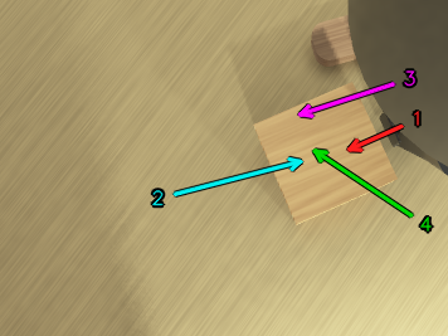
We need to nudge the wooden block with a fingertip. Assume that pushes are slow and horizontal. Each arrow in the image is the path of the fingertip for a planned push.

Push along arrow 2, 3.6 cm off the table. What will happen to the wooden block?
It slides along with almost no turn.
